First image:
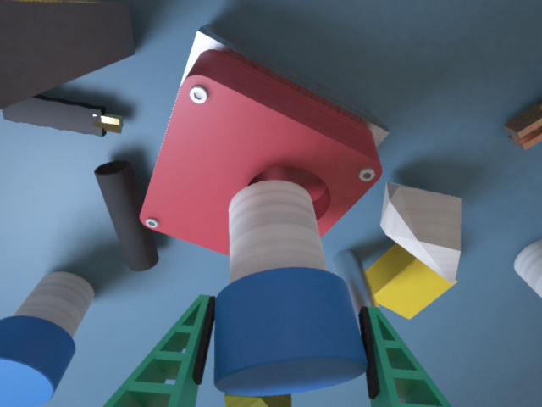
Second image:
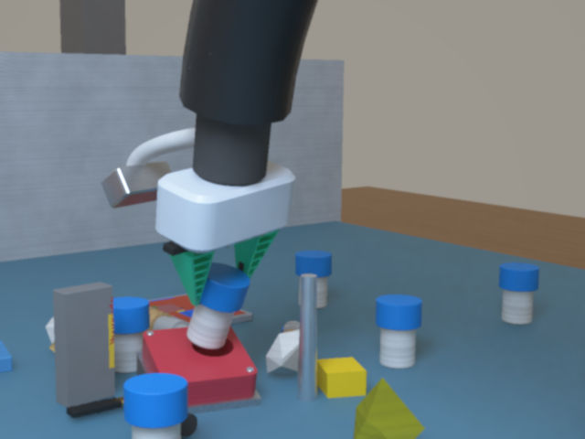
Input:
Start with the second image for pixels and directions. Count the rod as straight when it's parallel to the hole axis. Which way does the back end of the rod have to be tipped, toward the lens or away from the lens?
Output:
Toward the lens
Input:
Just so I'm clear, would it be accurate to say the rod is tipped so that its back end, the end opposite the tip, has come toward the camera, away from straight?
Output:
No
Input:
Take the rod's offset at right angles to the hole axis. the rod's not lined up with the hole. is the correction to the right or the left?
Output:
to the right
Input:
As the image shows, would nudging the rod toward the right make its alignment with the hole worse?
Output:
No
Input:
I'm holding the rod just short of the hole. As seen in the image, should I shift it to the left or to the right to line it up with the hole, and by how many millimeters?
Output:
To the right, 6.0 mm
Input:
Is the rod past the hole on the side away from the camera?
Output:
No
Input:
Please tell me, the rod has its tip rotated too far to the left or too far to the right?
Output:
Too far to the left.
